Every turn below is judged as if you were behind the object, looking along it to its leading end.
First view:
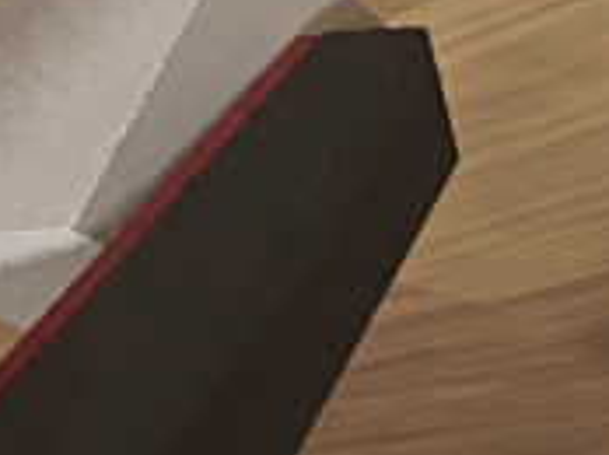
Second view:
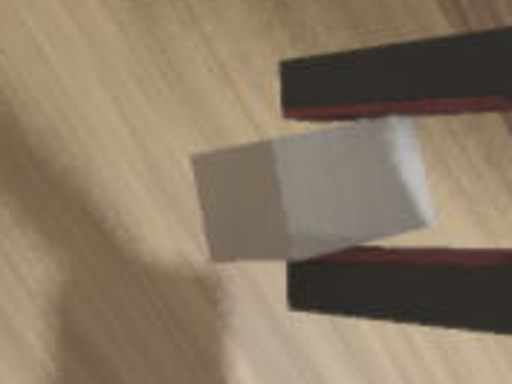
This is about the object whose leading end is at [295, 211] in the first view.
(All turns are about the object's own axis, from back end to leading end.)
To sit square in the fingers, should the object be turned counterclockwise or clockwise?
counterclockwise

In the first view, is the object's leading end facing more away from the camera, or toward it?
away

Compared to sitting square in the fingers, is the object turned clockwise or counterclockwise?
clockwise
